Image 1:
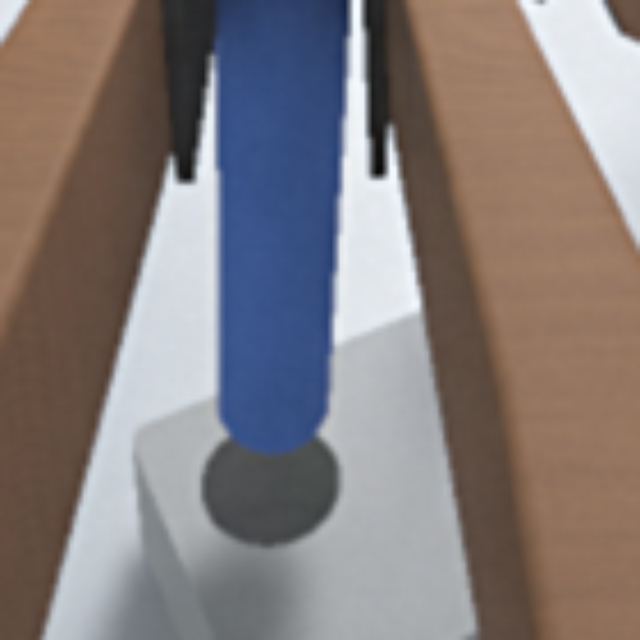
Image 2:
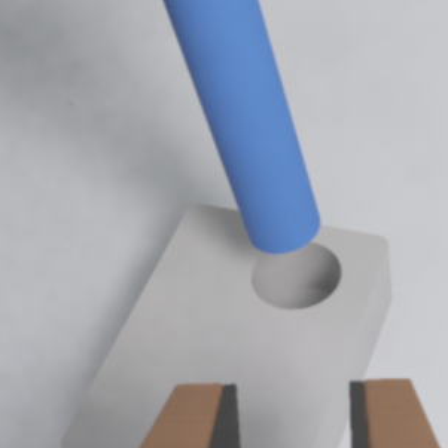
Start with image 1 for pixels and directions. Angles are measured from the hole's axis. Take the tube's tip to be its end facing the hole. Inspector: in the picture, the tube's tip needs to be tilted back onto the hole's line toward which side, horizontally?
Right

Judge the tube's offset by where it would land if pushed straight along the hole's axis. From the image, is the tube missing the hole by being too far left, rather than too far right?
No

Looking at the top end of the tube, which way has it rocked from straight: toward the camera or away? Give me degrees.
Toward the camera, 6°

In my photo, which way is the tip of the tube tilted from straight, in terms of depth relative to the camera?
Away from the camera
